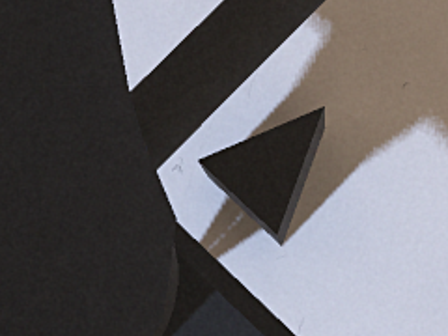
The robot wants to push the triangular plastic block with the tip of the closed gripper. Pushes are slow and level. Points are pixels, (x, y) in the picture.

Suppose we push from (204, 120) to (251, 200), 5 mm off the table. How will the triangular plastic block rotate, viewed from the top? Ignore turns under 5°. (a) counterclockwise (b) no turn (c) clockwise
a

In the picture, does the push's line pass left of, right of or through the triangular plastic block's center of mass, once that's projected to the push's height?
Left of it
